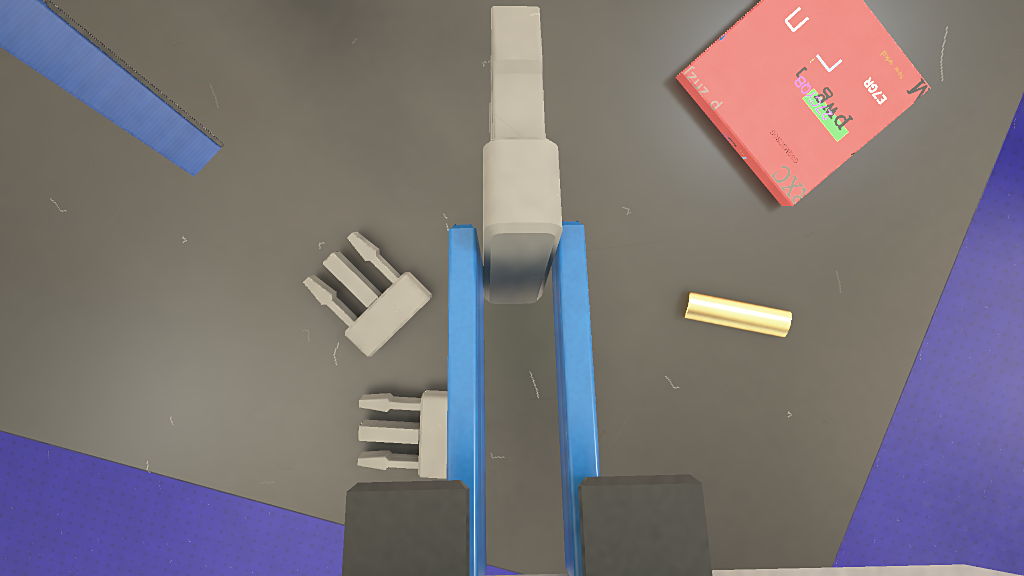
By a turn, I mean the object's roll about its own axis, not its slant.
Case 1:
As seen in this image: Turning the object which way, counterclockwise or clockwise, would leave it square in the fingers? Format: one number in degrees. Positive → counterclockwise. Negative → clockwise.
4
